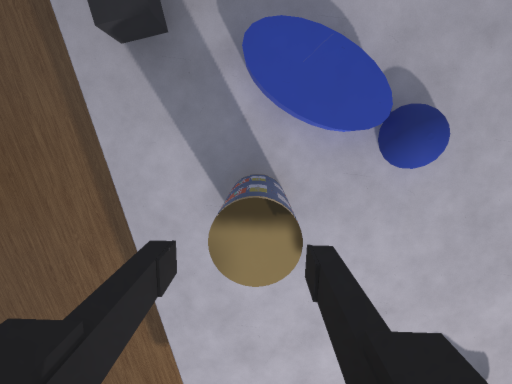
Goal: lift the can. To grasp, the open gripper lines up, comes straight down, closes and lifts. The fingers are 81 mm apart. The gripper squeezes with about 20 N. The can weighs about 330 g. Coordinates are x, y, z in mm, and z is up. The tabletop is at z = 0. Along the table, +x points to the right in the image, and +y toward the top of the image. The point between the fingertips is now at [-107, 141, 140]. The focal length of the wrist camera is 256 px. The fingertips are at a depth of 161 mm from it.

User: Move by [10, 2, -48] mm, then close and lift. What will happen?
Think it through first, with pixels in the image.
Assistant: Open fingertips: [208, 227] and [308, 230]
Their height above the table: 92 mm
Way in: clear.
The fingers overlap it by 30 mm from their tips.
Width at the pads: 65 mm
Once gripped, the pads press on it head-on.
Weight: about 330 g
Center of mass: [256, 217], 0 mm horizontally from the middle of where it's gripped
The pads can hold that.
Answer: It's held firmly, and lifts cleanly.
